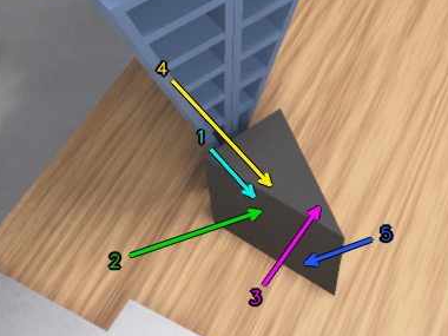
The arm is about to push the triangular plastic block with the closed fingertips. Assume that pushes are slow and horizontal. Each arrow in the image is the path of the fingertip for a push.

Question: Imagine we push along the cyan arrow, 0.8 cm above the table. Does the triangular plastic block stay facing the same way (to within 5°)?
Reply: Yes
